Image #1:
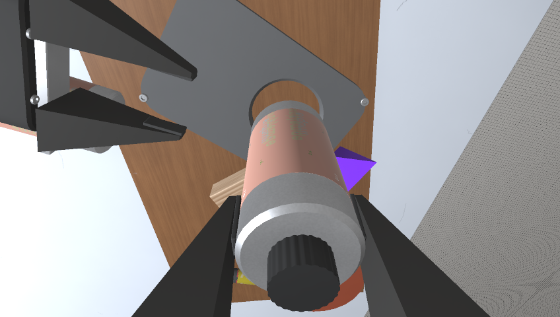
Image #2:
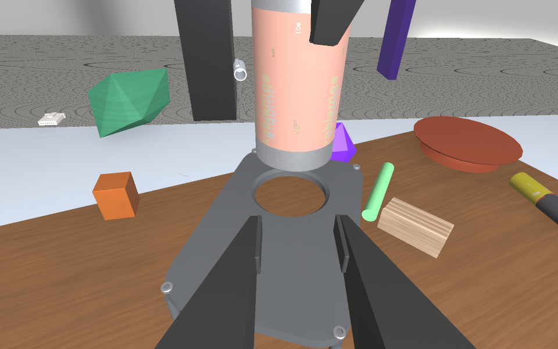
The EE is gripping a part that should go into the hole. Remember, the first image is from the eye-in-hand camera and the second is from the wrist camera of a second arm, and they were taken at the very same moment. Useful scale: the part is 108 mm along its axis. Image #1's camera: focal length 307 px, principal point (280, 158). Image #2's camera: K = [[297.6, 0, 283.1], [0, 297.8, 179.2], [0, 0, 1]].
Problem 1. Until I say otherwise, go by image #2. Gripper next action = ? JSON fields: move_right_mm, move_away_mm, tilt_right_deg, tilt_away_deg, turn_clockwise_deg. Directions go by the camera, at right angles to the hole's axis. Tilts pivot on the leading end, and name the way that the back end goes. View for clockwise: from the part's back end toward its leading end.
{"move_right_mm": -0.7, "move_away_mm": -0.6, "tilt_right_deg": 0, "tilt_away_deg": 0, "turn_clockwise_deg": 0}
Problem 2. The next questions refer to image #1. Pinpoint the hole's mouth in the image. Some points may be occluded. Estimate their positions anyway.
(286, 115)
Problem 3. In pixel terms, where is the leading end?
(288, 134)
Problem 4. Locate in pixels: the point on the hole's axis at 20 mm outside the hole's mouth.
(287, 127)
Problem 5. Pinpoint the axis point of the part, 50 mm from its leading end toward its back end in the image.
(292, 181)
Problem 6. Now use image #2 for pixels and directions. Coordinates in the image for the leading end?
(293, 152)
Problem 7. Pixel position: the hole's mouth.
(290, 189)
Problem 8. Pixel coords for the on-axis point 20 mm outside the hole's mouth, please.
(291, 164)
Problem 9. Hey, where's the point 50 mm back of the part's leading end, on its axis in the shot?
(298, 67)
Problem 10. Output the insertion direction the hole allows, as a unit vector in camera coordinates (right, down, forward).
[-0.03, 0.80, 0.60]
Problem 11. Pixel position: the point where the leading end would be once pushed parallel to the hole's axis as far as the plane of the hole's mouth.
(291, 189)
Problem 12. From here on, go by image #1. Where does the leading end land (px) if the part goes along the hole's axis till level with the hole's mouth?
(286, 116)
